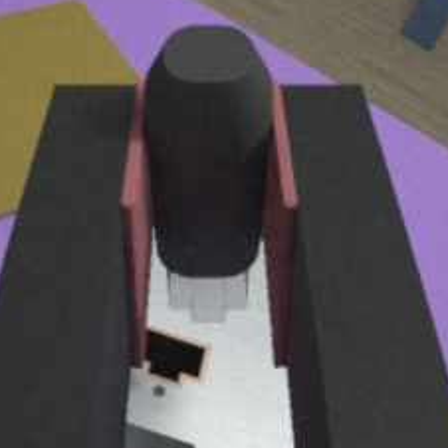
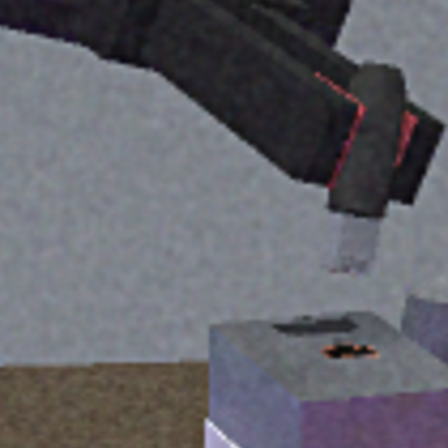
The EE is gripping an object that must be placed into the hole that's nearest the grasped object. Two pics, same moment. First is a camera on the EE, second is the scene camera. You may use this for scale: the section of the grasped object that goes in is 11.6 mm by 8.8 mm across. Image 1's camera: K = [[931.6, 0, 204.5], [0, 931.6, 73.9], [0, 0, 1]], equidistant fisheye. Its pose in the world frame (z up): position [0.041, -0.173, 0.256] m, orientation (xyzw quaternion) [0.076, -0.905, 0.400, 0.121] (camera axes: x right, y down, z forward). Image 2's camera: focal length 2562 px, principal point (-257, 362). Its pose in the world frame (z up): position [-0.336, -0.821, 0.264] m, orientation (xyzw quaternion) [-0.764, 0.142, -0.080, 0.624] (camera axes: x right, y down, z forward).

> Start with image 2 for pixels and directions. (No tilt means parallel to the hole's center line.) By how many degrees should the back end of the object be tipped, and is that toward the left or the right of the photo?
8°, toward the left.
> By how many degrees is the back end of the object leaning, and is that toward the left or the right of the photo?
8°, toward the right.
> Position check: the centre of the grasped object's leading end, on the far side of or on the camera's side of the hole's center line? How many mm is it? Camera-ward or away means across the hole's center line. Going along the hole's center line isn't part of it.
far side, 2.3 mm
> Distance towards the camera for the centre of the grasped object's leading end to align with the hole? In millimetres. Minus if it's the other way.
2.3
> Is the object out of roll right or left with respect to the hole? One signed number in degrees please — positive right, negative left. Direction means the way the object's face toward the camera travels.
12
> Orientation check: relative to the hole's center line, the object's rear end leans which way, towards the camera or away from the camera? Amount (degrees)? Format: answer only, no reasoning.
away, 19 degrees
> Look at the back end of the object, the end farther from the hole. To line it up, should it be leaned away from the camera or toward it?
Toward it
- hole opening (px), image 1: (169, 352)
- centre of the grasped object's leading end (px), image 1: (207, 292)
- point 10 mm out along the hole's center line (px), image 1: (186, 318)
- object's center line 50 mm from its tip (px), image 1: (208, 75)
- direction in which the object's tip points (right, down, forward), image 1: [0.00, 0.67, 0.75]
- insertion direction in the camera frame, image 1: [-0.30, 0.77, 0.57]
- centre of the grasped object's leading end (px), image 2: (345, 272)
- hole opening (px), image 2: (349, 352)
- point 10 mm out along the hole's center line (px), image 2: (350, 315)
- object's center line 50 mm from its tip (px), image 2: (379, 80)
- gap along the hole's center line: 20.7 mm
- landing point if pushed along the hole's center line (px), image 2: (342, 349)
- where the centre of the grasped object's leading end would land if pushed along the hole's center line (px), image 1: (170, 366)
